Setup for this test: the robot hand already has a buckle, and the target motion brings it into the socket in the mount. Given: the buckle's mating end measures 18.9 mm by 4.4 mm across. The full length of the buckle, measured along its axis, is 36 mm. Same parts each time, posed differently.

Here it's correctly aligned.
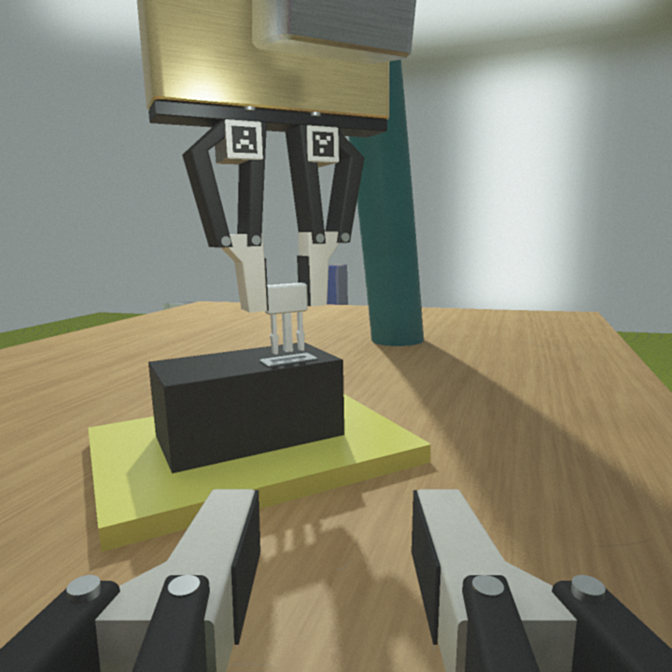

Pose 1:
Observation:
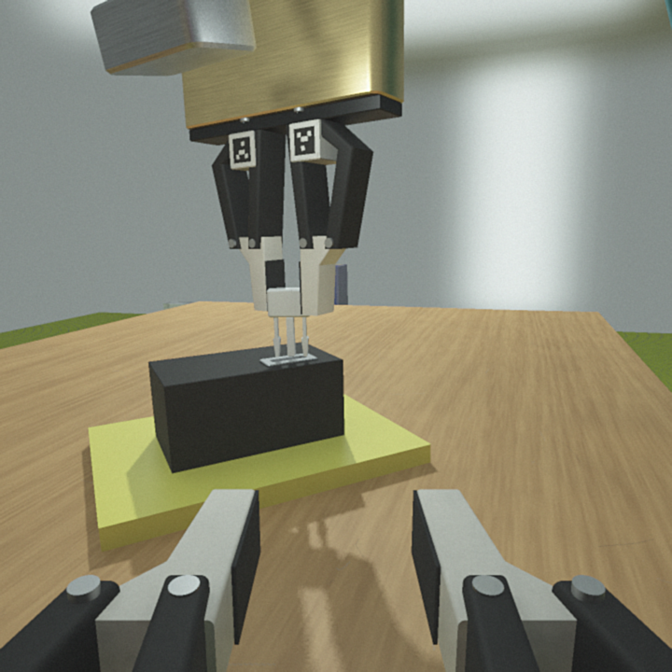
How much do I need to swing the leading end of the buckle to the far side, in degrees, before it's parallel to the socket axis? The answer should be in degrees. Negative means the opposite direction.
0

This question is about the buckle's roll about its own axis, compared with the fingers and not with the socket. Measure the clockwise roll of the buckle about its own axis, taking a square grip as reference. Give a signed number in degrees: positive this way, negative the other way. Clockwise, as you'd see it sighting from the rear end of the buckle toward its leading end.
-31

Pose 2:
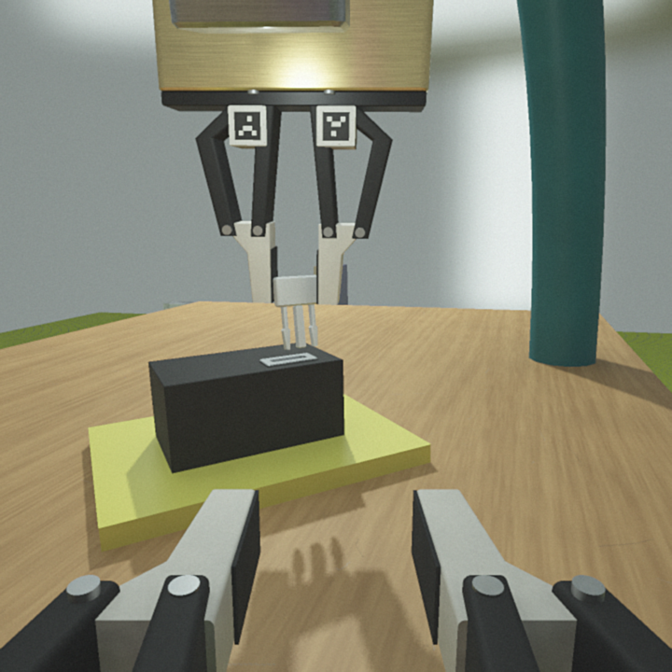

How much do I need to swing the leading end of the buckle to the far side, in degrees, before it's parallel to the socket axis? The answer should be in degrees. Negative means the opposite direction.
8

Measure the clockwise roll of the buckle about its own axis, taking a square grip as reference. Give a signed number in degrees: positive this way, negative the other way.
-31

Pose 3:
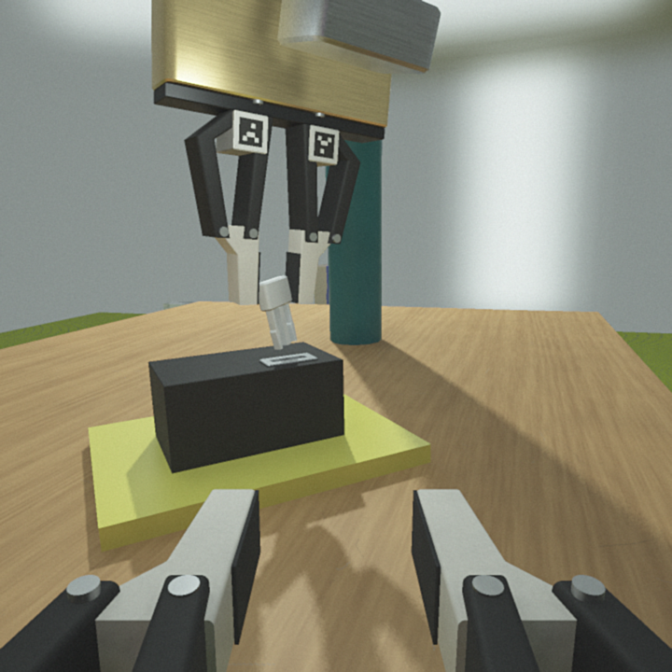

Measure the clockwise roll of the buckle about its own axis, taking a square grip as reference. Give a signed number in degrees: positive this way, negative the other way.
-29

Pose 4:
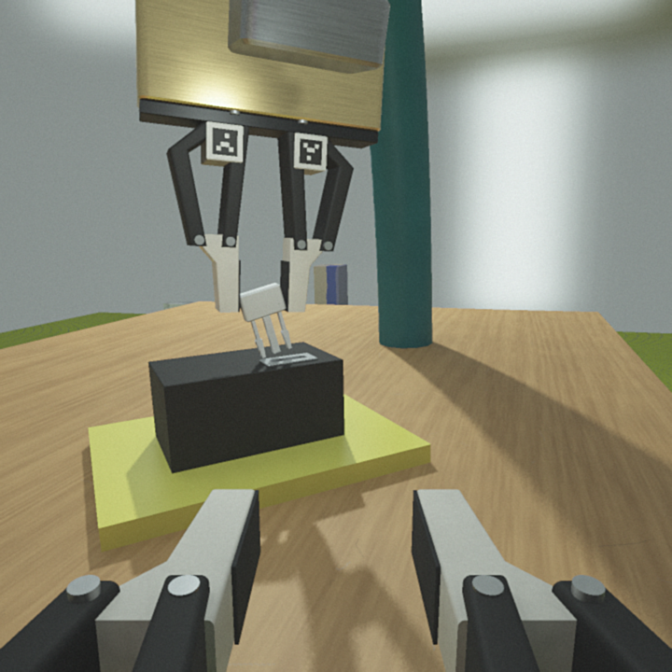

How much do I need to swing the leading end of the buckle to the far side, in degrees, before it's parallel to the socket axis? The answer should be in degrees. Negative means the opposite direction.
-5

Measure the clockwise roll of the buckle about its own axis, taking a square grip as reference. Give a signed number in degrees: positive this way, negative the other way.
0

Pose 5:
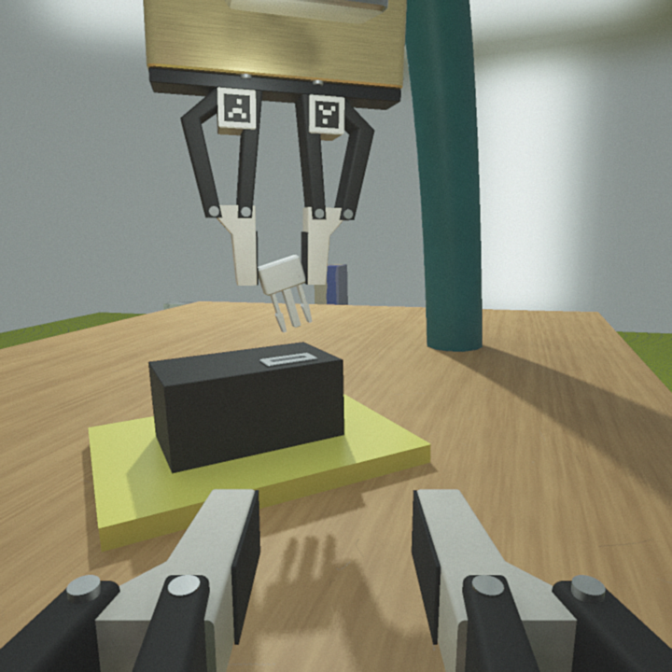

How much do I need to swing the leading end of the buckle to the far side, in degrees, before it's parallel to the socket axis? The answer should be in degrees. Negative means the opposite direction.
-6

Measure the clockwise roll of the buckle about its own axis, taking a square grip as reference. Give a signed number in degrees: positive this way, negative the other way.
-10

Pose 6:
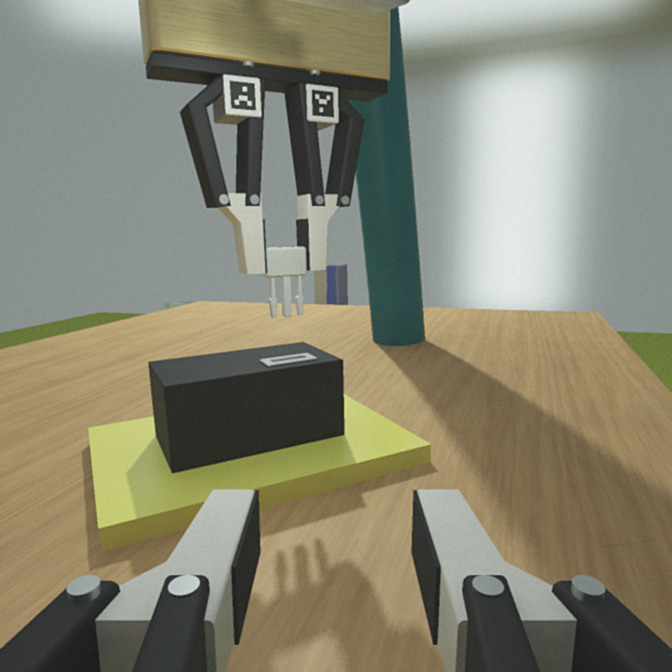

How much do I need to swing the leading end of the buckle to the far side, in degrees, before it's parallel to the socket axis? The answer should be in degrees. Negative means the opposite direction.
0

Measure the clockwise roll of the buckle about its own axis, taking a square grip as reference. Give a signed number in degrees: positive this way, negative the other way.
0

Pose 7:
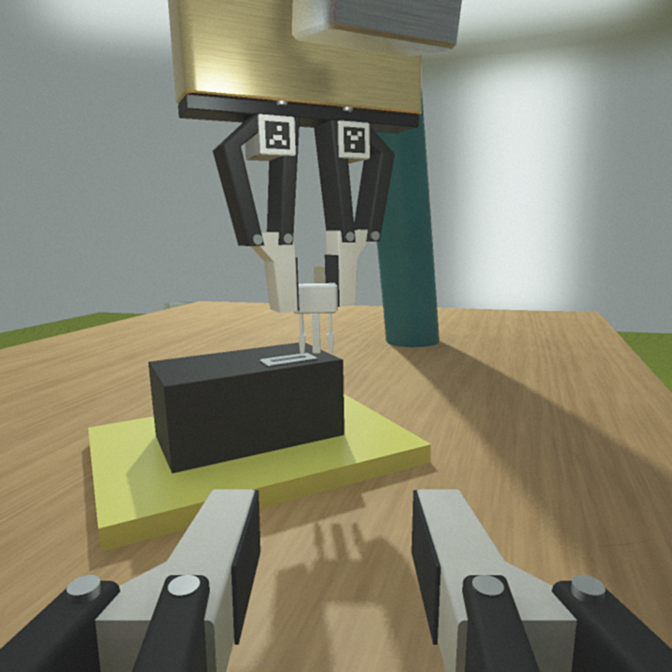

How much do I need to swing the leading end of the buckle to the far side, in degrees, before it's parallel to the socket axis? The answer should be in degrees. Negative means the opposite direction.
0

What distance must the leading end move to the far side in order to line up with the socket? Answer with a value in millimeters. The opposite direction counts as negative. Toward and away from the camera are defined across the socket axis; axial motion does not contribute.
8

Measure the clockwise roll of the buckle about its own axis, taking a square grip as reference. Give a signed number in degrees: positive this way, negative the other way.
30
